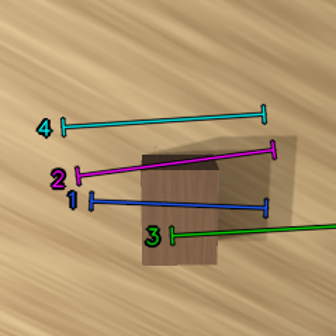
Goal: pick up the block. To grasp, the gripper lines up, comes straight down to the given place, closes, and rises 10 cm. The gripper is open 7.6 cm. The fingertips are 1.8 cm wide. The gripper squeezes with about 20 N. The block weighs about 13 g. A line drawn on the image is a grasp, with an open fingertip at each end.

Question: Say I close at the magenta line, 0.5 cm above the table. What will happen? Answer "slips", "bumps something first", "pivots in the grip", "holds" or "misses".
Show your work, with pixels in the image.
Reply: Open fingertips: (78, 175) and (273, 149)
Way in: clear.
The fingers overlap it by 1.6 cm from their tips.
Width at the pads: 2.8 cm
Once gripped, the pads press on it head-on.
Weight: about 13 g
Center of mass: (178, 208), 1.6 cm horizontally from the middle of where it's gripped
The pads can hold that.
Answer: holds
